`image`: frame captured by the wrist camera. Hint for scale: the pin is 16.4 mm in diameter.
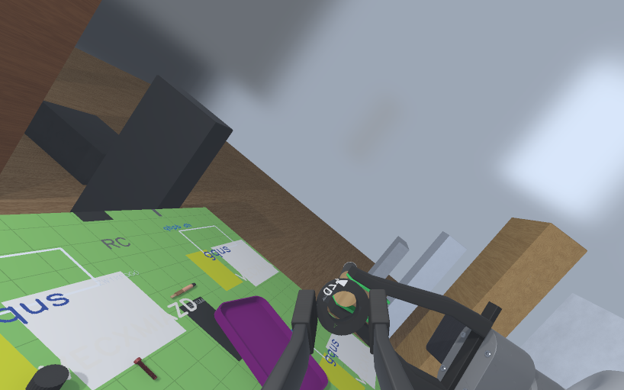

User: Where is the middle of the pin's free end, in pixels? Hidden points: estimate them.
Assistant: (346, 294)
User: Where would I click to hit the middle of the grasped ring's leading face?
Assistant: (341, 303)
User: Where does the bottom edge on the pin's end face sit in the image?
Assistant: (346, 306)
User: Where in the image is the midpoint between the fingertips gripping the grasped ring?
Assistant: (342, 305)
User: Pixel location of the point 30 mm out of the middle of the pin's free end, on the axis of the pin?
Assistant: (344, 304)
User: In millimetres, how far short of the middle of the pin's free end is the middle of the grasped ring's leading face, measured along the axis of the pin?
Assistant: Unclear from nearly end-on: probably 18 to 38 mm. A side view would settle it.
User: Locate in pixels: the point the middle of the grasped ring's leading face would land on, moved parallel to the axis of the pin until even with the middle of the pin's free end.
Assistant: (343, 293)
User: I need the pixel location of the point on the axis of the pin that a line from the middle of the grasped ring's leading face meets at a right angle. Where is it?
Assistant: (344, 303)
